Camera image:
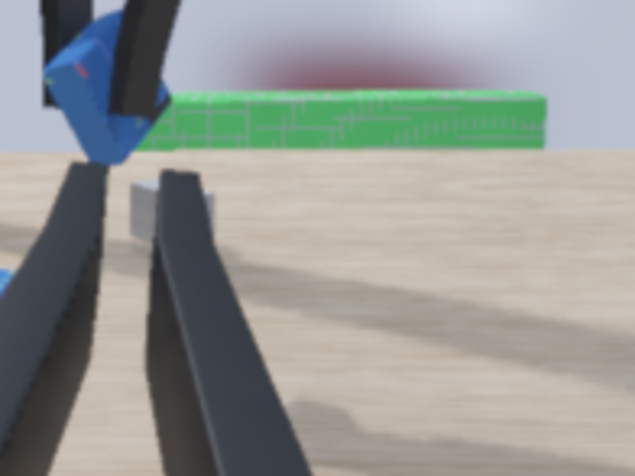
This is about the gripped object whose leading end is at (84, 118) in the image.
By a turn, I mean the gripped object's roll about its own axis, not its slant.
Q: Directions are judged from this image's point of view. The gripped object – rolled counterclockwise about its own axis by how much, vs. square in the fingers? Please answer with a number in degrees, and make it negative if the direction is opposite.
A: 15
